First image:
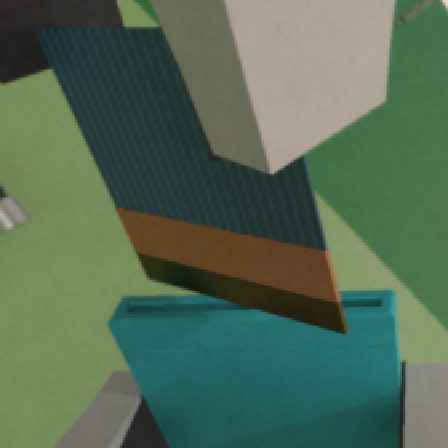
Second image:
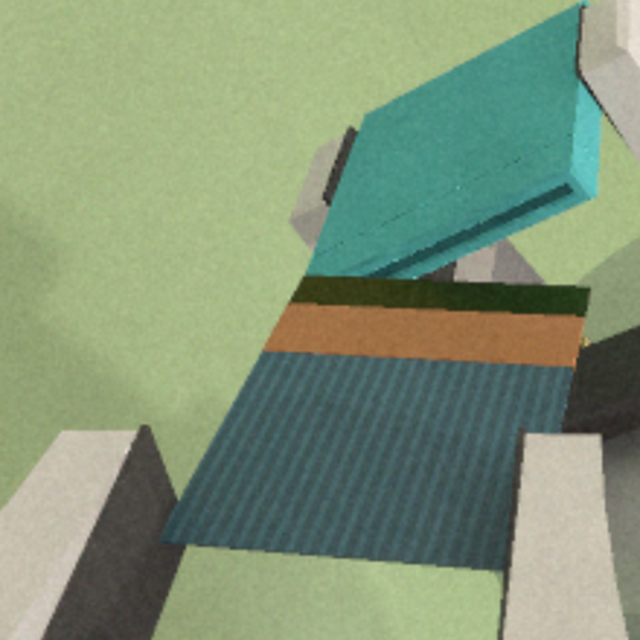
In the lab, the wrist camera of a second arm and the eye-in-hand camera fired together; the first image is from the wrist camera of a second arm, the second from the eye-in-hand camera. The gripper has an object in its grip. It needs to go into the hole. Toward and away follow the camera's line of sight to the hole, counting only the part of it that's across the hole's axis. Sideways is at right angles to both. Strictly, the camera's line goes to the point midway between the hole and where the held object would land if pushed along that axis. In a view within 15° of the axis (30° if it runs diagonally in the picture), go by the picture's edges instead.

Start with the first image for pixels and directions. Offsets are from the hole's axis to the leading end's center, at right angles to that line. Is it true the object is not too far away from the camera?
Yes

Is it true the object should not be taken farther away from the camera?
No

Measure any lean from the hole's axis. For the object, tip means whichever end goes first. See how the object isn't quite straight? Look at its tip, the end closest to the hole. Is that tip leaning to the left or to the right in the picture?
Right

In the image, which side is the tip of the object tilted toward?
Right

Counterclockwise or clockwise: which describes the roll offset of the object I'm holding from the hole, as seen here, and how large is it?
Clockwise, 27°.

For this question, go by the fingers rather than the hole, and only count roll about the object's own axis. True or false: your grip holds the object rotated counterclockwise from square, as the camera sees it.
True

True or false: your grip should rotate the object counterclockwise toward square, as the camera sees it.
False

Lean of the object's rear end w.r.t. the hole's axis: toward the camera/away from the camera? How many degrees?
away, 6°

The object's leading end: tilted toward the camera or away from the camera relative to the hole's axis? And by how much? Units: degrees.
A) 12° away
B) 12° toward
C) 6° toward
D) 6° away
C
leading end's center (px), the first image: (238, 302)
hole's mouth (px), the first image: (253, 304)
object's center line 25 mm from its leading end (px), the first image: (156, 78)
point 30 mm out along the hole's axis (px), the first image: (181, 44)
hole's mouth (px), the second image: (441, 248)
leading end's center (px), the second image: (444, 282)
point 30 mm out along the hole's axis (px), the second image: (377, 528)
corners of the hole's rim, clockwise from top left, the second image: (320, 297), (565, 185), (573, 194), (328, 305)
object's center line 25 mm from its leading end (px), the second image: (356, 506)
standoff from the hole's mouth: 2.3 mm
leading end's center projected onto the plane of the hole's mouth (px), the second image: (448, 265)
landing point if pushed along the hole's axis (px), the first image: (243, 317)
